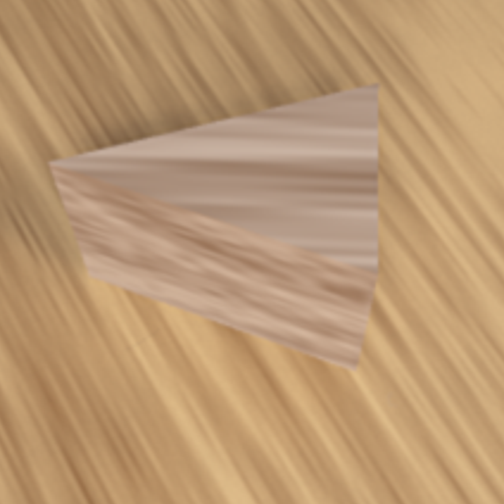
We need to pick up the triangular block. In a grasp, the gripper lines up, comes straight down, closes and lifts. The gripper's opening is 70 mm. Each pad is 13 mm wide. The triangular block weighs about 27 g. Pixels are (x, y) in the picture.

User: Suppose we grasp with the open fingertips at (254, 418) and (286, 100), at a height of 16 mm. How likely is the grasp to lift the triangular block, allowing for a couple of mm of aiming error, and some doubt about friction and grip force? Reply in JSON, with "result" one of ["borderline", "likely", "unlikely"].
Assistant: {"result": "likely"}
